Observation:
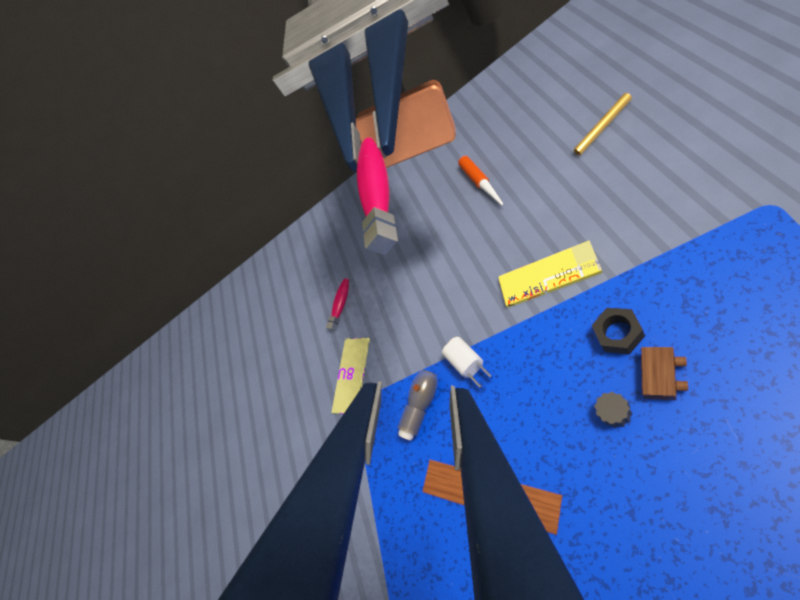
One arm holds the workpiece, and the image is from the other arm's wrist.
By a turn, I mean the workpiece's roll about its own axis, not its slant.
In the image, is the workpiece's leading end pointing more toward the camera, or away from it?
toward

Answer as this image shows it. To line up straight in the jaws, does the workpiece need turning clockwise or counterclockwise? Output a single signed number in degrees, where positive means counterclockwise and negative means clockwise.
-31

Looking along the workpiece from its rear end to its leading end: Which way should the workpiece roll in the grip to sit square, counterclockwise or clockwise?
counterclockwise

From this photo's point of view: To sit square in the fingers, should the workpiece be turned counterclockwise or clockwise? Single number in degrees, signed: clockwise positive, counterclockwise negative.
+31
